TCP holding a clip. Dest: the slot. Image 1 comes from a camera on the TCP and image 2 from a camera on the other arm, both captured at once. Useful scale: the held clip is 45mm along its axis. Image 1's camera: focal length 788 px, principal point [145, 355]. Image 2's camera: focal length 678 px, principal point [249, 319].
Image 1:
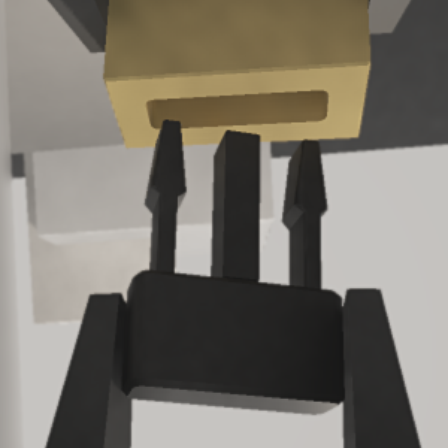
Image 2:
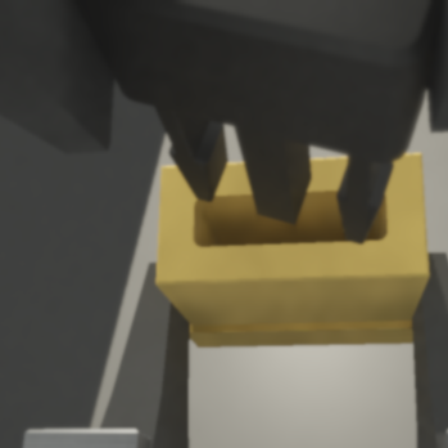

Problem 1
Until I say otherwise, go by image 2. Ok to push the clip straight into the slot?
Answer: No. Turn the clip 18.9 degrees counterclockwise, as seen from its back end. Move the clip 0.8 mm towards the camera. Then guide it straight in.

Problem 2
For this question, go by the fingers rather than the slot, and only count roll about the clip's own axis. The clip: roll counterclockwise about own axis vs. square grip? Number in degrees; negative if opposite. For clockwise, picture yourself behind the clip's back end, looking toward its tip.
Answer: -18.9
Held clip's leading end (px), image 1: [236, 142]
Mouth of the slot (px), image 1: [236, 110]
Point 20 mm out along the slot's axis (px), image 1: [234, 216]
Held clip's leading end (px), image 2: [285, 198]
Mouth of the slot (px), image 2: [288, 217]
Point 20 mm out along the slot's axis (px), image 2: [277, 157]
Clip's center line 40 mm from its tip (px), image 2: [253, 8]
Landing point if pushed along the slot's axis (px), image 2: [287, 213]
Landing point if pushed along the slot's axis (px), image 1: [237, 113]
